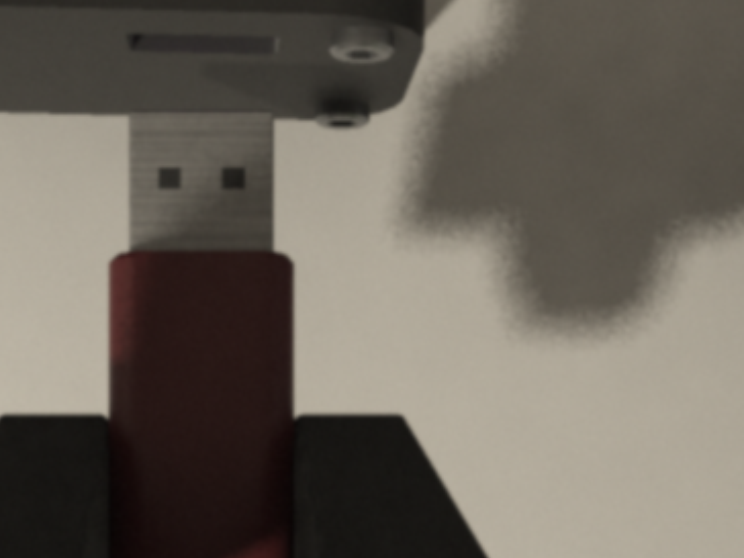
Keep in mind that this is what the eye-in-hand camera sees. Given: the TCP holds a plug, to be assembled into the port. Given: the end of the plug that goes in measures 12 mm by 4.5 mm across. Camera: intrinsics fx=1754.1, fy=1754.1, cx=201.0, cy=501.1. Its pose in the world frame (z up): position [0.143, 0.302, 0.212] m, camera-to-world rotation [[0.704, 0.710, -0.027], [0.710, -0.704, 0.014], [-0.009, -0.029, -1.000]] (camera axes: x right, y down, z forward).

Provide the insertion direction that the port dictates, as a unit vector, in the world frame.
[-0.69, 0.72, 0.00]
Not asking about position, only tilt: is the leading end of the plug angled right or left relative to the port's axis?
left
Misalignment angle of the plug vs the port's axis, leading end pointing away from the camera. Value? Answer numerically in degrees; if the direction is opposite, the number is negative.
-0.1
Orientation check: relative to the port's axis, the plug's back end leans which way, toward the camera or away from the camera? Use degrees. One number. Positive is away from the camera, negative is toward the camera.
0.1
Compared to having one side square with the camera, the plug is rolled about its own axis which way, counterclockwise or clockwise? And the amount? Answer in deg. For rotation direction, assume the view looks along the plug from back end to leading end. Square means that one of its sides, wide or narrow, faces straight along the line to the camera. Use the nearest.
0.0°
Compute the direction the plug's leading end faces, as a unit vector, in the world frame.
[-0.71, 0.70, 0.00]
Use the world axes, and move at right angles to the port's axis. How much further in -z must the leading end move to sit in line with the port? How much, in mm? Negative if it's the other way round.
1
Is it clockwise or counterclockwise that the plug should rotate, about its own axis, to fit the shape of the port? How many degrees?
counterclockwise, 0.5°
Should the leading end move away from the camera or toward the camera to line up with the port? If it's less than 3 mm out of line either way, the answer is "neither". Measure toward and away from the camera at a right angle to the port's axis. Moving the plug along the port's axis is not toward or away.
neither
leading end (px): (201, 116)
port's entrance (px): (202, 44)
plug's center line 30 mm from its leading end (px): (201, 472)
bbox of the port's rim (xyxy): [126, 33, 279, 54]
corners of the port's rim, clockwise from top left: (126, 33), (279, 36), (277, 54), (129, 51)
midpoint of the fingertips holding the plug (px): (201, 496)
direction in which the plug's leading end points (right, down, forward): [0.00, -1.00, 0.03]
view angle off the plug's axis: 76.1°
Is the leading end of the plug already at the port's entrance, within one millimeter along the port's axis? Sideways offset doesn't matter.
no
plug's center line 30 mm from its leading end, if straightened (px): (191, 472)
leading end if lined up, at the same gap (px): (200, 118)
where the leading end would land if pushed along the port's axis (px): (203, 41)
